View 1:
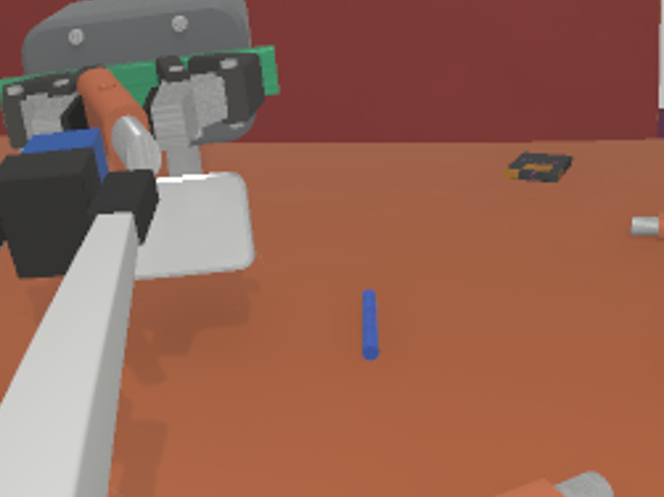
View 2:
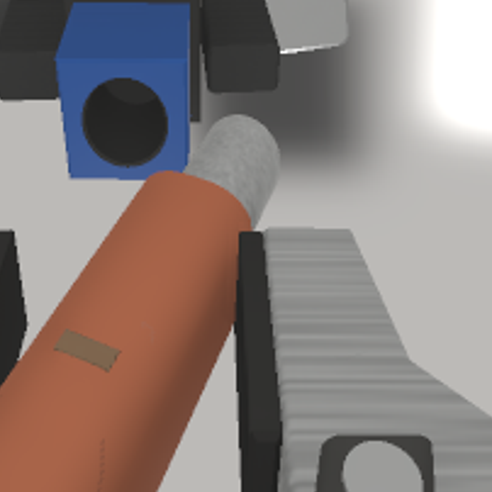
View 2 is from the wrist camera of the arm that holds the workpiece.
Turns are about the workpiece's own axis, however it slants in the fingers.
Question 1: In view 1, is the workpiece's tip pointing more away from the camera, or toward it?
Toward
